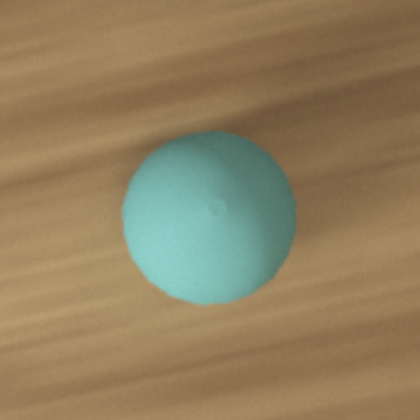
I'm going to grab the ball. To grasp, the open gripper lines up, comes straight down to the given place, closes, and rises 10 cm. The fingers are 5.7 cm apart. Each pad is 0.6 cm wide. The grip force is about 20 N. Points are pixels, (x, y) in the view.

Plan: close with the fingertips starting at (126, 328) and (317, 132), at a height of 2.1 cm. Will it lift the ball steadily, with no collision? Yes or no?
Yes
